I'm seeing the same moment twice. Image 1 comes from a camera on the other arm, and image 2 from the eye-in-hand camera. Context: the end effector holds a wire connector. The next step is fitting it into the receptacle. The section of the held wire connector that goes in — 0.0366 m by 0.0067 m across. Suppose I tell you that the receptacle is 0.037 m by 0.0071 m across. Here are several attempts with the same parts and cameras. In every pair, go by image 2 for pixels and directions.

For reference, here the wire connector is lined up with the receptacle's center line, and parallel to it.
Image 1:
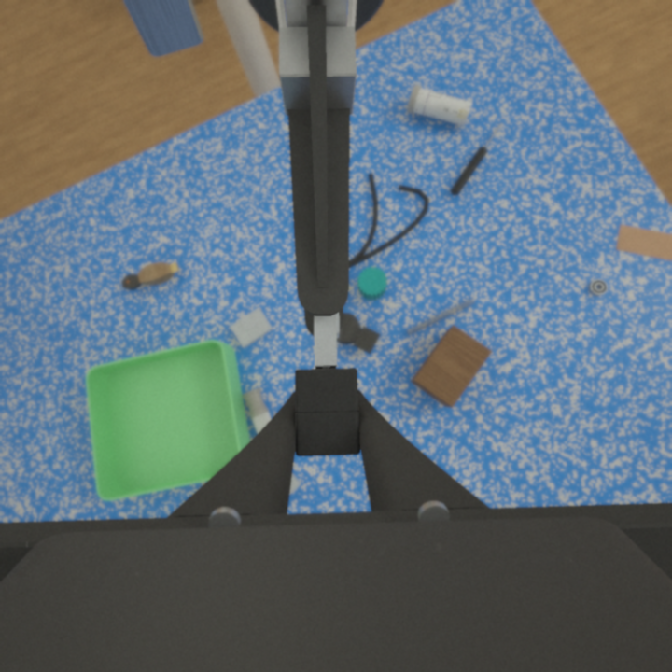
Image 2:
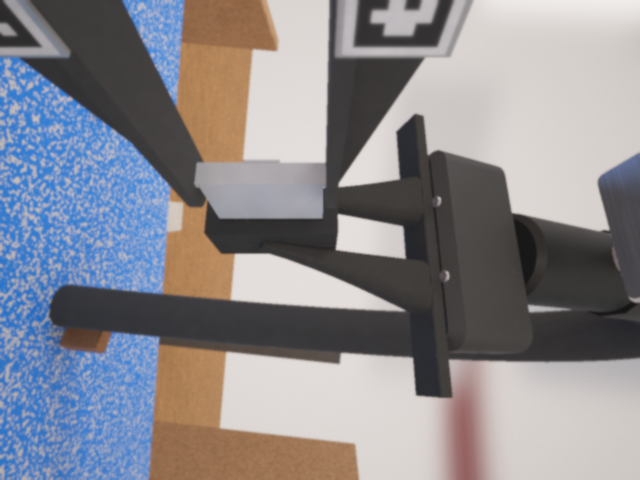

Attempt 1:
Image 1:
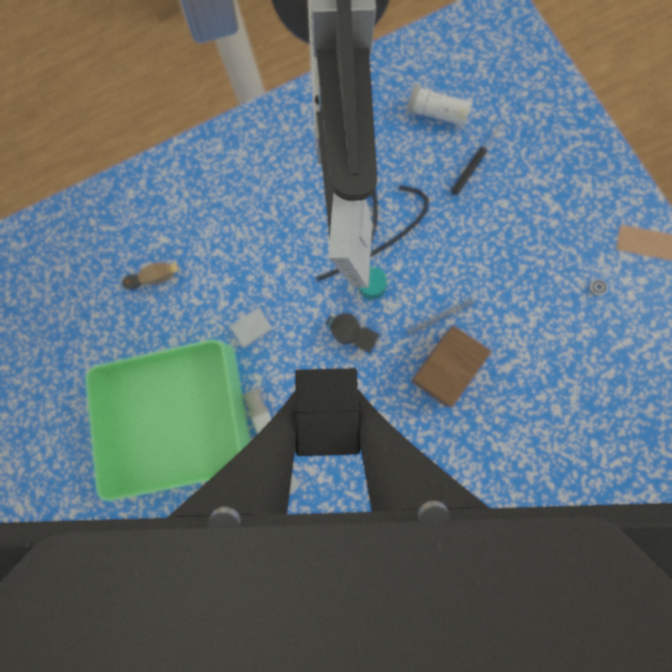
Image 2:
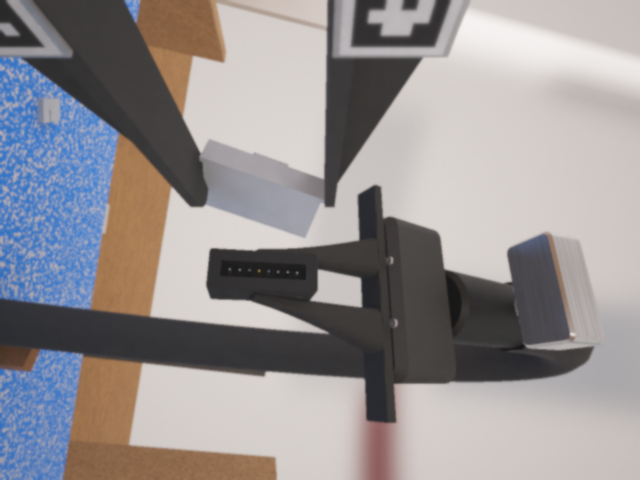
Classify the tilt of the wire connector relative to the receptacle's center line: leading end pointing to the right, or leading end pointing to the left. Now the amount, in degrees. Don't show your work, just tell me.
left, 2°
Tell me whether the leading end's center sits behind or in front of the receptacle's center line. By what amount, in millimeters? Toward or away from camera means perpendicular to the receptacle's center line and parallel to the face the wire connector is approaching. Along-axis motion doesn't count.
behind, 9.4 mm
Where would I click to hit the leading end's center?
(258, 214)

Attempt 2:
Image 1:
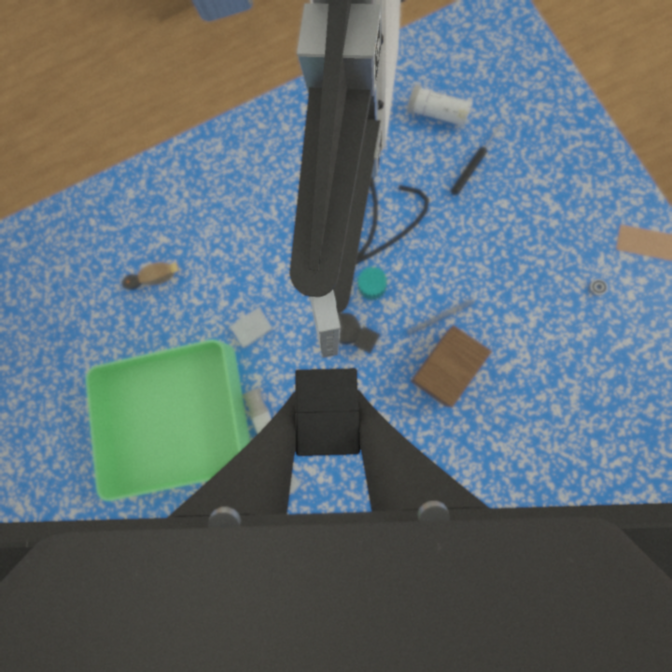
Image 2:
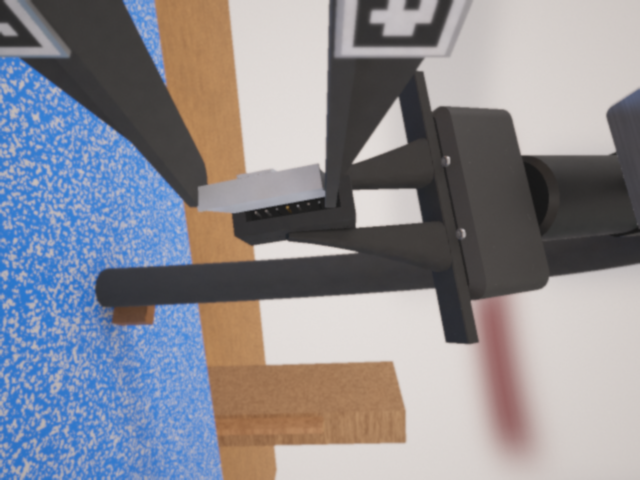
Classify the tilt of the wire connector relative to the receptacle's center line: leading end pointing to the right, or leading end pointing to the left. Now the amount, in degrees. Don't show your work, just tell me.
right, 5°
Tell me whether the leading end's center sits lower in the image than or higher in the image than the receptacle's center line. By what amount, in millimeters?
higher, 1.3 mm
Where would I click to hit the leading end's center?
(280, 195)

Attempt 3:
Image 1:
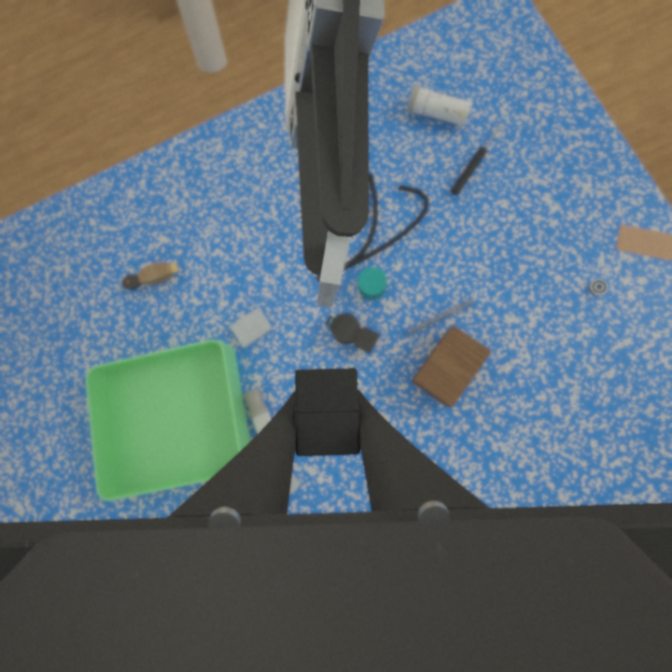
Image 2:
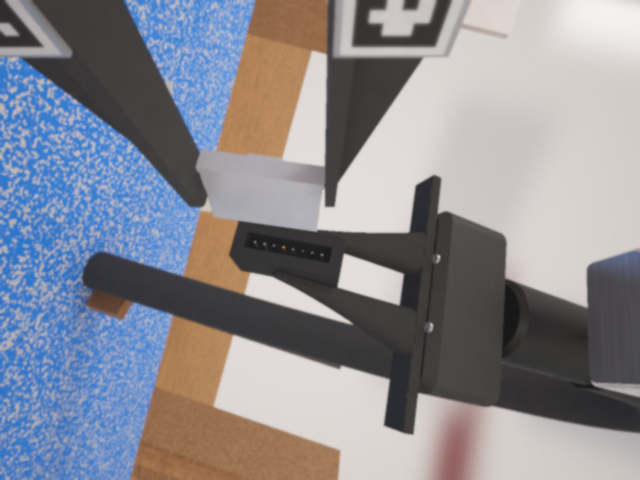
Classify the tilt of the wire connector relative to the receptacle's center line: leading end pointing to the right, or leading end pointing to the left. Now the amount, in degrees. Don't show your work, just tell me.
left, 6°
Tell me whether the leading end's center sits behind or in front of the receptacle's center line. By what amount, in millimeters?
behind, 3.3 mm
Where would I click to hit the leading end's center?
(267, 216)

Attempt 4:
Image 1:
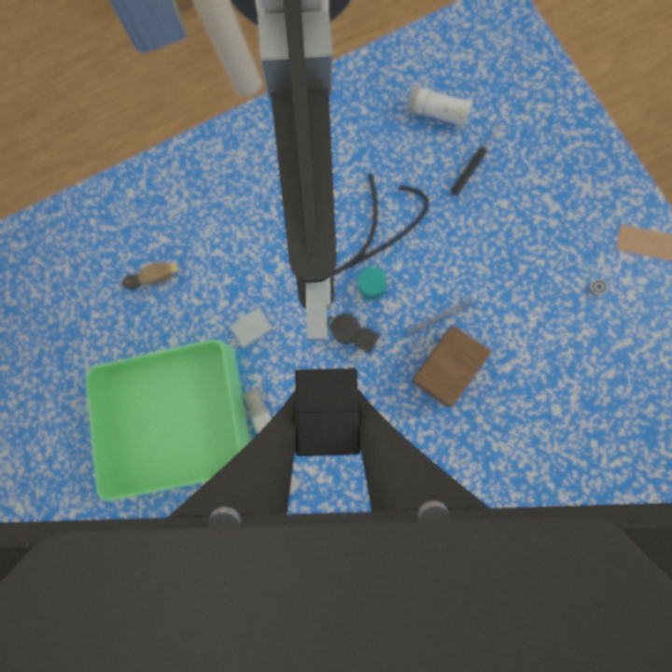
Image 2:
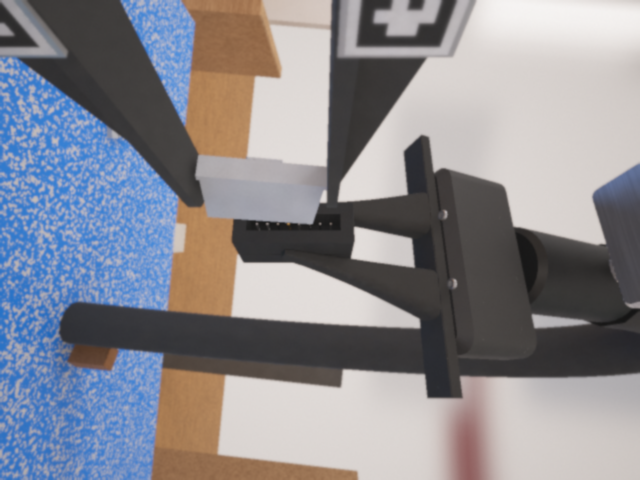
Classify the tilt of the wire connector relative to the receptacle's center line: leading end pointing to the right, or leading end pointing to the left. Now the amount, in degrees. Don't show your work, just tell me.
left, 9°
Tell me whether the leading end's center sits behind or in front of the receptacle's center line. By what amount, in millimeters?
in front, 0.2 mm
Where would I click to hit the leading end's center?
(261, 212)
